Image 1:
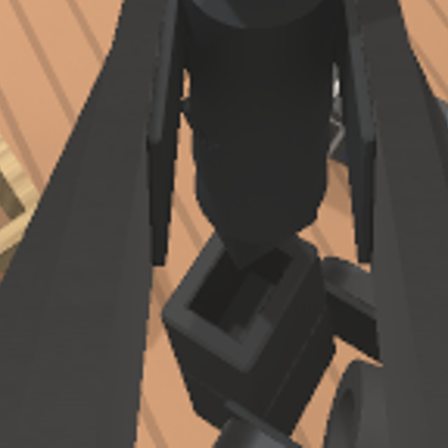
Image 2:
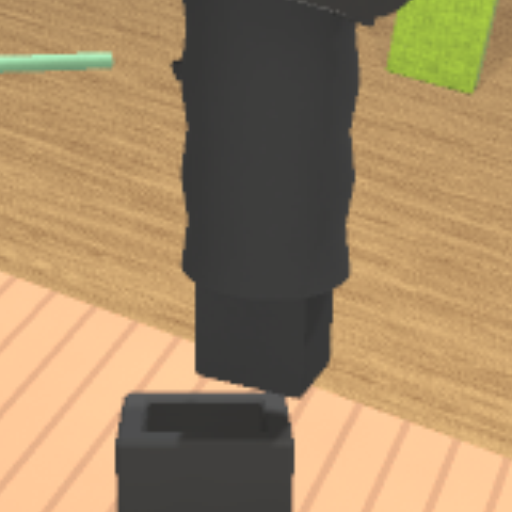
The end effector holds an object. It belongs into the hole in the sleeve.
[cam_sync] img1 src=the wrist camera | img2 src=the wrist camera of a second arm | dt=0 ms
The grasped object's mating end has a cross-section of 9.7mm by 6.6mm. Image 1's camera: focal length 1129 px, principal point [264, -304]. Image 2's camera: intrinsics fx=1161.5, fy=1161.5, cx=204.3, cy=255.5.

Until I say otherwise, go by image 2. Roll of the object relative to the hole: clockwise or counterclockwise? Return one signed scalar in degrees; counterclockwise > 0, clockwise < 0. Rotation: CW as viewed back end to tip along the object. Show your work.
Across its tip, its midline runs from [214, 360] to [313, 382]
Matched to the hole, that would run from [208, 371] to [317, 371]
So it's rolled about 26° clockwise
=> -26

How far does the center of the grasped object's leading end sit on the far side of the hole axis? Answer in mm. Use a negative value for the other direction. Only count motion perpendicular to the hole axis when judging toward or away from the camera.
-0.1

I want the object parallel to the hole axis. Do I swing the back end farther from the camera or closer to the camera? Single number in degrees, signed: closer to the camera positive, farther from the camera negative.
-8
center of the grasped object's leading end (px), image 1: [261, 221]
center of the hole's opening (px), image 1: [240, 280]
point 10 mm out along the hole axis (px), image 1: [226, 230]
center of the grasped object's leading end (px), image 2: [262, 371]
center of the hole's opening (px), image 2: [204, 415]
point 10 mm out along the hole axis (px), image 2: [204, 304]
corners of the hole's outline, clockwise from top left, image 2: [148, 400], [261, 400], [265, 431], [144, 431]
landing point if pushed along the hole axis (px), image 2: [262, 416]
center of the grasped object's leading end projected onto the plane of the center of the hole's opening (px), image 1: [266, 241]
